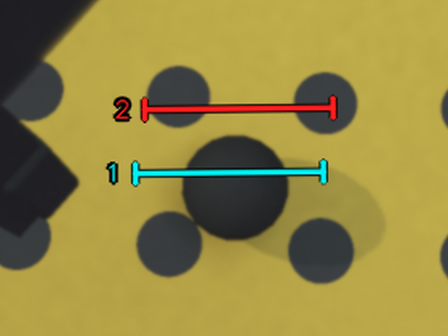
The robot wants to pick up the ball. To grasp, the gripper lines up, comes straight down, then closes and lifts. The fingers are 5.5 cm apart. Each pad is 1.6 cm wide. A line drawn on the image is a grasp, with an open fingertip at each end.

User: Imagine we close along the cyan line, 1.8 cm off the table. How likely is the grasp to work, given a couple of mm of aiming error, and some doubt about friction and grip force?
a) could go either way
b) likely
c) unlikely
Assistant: b
